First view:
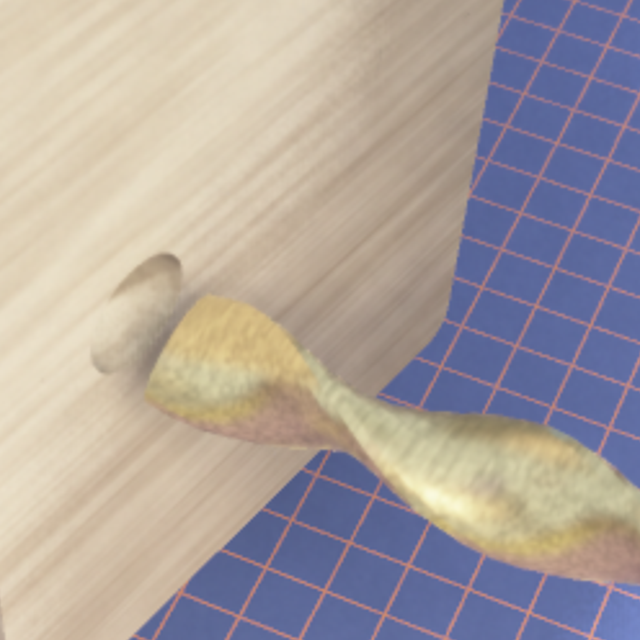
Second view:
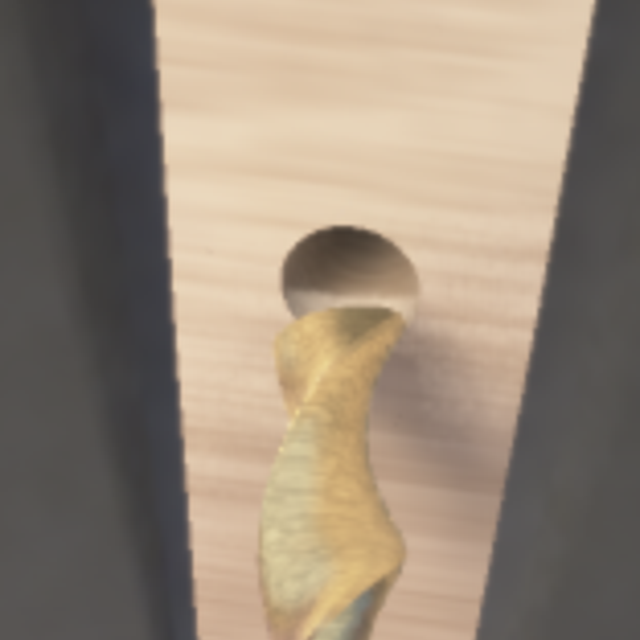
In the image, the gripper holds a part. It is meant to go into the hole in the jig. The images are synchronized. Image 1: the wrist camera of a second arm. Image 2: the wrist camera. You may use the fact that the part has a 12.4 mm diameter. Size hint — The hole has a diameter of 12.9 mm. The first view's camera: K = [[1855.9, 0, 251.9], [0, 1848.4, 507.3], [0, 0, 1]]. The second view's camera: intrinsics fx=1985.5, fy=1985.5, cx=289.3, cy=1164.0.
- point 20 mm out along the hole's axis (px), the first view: (306, 425)
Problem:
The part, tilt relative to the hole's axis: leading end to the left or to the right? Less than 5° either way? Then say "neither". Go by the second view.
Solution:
left
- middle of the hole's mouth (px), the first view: (137, 314)
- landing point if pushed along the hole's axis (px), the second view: (348, 295)
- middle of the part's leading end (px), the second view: (339, 335)
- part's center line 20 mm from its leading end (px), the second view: (334, 481)
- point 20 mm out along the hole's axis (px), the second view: (313, 445)
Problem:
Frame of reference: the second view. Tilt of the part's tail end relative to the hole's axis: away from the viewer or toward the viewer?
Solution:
toward
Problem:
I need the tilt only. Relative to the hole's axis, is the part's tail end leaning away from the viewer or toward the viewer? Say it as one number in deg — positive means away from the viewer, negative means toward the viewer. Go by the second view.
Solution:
-7
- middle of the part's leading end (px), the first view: (179, 348)
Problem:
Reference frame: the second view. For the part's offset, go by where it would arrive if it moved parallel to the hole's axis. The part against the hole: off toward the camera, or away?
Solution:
away
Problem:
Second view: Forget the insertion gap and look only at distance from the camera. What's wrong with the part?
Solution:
Too far from the camera.
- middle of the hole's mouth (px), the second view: (350, 288)
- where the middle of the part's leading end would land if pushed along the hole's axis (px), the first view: (136, 320)
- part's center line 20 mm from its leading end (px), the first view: (369, 428)
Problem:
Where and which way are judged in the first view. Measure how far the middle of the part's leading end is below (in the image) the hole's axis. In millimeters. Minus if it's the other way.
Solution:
0.5
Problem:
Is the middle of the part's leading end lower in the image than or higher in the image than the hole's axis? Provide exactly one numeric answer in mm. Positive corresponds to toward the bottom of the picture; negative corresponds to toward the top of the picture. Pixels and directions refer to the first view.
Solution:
0.5
